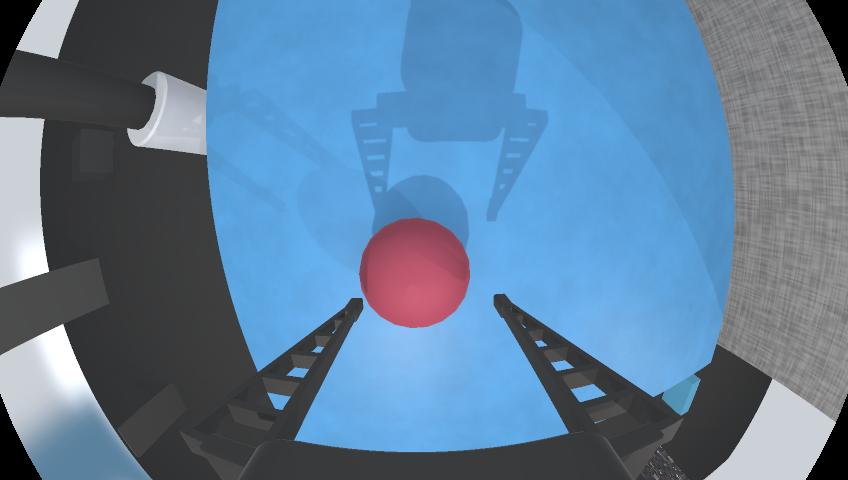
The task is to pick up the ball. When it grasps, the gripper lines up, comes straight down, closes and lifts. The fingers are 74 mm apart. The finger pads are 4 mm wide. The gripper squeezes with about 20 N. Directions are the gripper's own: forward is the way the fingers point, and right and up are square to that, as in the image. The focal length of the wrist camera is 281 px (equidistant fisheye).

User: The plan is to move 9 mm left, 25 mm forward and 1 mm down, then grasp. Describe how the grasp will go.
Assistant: It's held firmly, and lifts cleanly.

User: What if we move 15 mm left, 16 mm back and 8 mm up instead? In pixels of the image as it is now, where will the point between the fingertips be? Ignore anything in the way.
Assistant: (398, 300)

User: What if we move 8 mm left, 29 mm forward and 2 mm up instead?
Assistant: (415, 284)

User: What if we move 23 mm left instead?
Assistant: (387, 303)

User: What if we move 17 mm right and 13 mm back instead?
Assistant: (461, 310)
